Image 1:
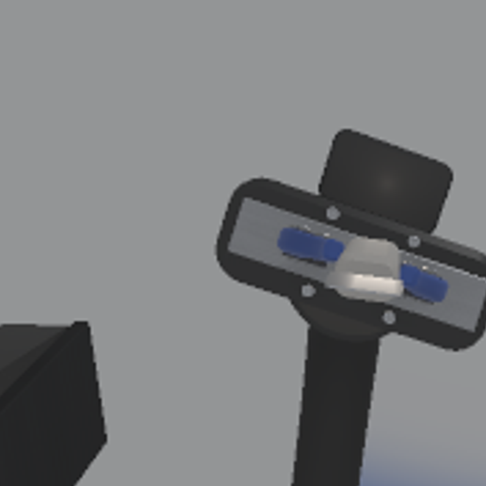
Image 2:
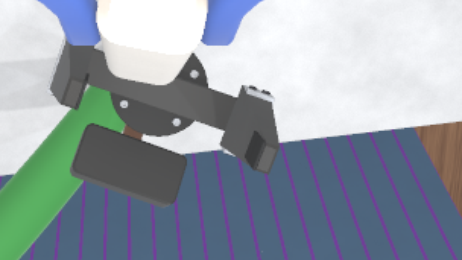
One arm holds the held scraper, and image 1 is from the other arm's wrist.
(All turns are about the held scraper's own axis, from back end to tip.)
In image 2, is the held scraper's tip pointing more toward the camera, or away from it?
away

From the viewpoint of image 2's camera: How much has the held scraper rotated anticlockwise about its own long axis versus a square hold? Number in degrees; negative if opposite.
-10.9
